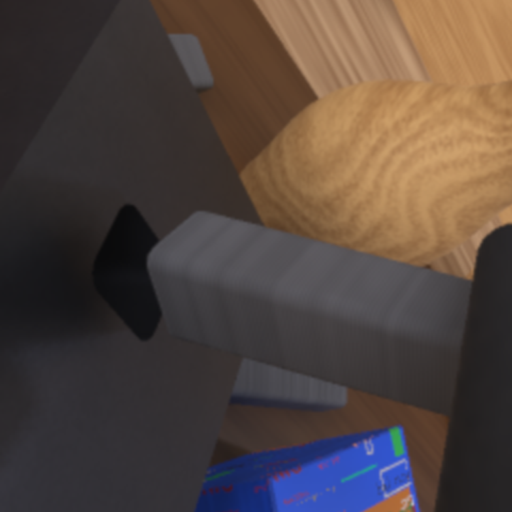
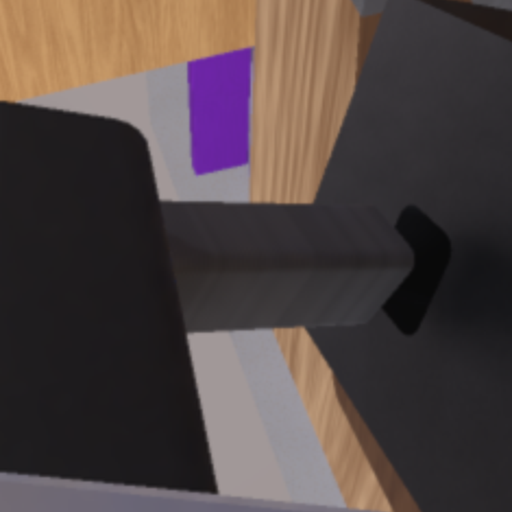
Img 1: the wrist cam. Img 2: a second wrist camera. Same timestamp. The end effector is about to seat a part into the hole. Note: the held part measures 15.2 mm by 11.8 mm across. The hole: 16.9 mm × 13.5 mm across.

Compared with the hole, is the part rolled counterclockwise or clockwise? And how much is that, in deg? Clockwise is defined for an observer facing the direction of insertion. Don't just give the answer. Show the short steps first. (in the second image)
Across its tip, its midline runs from (344, 234) to (391, 296)
Matched to the hole, that would run from (339, 242) to (396, 288)
So it's rolled about 15° clockwise
Answer: 15 degrees clockwise

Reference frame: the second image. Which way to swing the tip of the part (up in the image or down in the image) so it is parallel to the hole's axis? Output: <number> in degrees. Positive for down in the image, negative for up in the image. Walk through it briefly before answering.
Tip at (366, 264)
30 mm back along its center line: (192, 267)
If it were straight, that would be at (169, 238)
The difference has a component of 24.9 px down in the image
At about 7.44 px/mm, that's 24.9 / 7.44 = 3.3 mm
Its tail end leans asin(3.3 / 30) = 6° that way, so its tip points up in the image
Answer: 6

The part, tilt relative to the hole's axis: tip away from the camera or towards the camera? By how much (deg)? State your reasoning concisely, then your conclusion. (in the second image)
If it were straight, the part would be seen about 58° from end-on
It's seen about 44° from end-on
Its tail end leans 58 - 44 = 14° towards the camera, so its tip points away from the camera
Answer: 14 degrees away

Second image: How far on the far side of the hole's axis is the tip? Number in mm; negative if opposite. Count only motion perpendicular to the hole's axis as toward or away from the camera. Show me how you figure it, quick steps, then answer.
The second image: tip at (366, 264), hole at (409, 269)
The first image: tip at (187, 273), hole at (137, 273)
Let g be the gap along the axis, d the offset away from the second image's camera, and s the offset downward in the second image
s ≈ 0.1 mm
In the second image it looks 5.5 mm out along the axis: 0.83 g + 0.56 d = 5.5
In the first image it looks -0.1 mm across the axis (down is positive): -0.99 d - 0.13 s = -0.1
Solving: g = 6.6 mm, d = 0.1 mm
Answer: 0.1
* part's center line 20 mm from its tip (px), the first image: (323, 311)
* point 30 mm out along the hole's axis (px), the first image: (362, 276)
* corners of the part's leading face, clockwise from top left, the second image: (371, 198), (422, 259), (362, 330), (319, 268)
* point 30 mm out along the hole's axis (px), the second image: (214, 243)
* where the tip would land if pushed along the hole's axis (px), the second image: (408, 270)
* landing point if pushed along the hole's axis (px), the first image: (137, 273)
